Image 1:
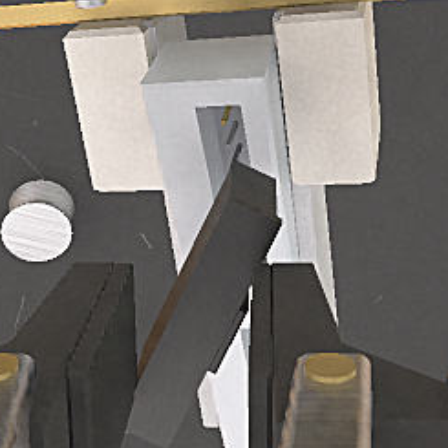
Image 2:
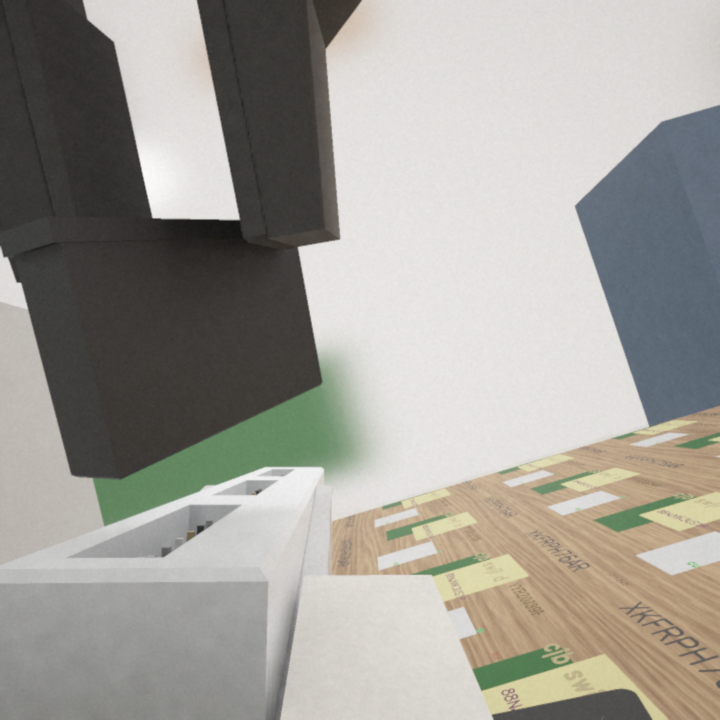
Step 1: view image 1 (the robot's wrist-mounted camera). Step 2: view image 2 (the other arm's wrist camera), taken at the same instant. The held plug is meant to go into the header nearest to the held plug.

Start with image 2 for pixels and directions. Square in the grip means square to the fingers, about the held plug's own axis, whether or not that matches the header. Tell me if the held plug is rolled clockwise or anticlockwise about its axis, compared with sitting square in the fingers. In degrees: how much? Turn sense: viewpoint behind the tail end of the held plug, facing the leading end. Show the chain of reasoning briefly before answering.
Across its leading end, its midline runs from (94, 479) to (303, 385)
Square in the fingers, that would run from (164, 475) to (256, 391)
So it's rolled about 26° clockwise
Final answer: 26° clockwise
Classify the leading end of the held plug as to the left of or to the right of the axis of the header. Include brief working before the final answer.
Leading end at (222, 422), header at (180, 523)
Gap along the axis ≈ 10.4 mm
Pushed straight in, it lands at (218, 516)
Its miss has a component of 38.1 px to the right
Scale that way ≈ 9.83 px/mm
Offset = 38.1 / 9.83 = 3.9 mm
Final answer: Right
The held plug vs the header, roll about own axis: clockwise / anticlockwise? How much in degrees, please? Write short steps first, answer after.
Across its leading end, its midline runs from (94, 479) to (303, 385)
Matched to the header, that would run from (186, 471) to (244, 393)
So it's rolled about 32° clockwise
Final answer: 32° clockwise
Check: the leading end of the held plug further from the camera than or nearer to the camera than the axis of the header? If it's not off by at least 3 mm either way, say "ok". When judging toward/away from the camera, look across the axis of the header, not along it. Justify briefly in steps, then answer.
Image 2: leading end at (222, 422), header at (180, 523)
Image 1: leading end at (208, 262), header at (234, 196)
Let g be the gap along the axis, d the offset away from image 2's camera, and s the offset to the right in image 2
s ≈ 3.9 mm
In image 2 it looks 10.8 mm out along the axis: 0.99 g + 0.14 d = 10.8
In image 1 it looks -0.8 mm across the axis (right is positive): 0.6 d - 0.8 s = -0.8
Solving: g = 10.4 mm, d = 3.9 mm
Final answer: Further
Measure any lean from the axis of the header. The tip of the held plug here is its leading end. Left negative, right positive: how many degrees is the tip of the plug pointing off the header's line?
14°
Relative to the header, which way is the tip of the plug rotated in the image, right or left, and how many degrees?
Right, 14 degrees
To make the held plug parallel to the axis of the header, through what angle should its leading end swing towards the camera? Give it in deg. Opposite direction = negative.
+14
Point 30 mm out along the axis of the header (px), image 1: (193, 332)
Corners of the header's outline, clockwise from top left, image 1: (194, 107), (240, 104), (270, 277), (229, 277)
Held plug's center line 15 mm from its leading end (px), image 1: (201, 304)
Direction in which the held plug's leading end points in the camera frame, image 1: [0.00, -0.22, 0.98]
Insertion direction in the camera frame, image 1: [0.14, -0.50, 0.85]
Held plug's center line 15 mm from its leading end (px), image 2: (194, 290)
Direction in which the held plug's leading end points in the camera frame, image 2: [0.16, 0.97, 0.15]
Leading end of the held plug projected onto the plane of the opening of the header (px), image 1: (221, 221)
